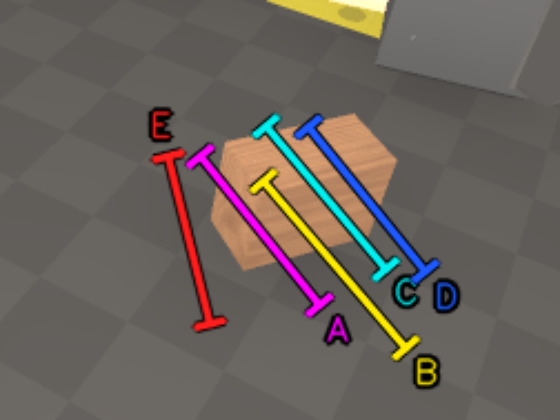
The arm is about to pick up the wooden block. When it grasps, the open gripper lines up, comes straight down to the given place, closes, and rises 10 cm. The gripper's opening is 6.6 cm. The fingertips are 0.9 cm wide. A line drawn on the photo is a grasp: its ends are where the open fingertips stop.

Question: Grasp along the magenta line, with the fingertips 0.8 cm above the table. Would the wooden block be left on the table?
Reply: No
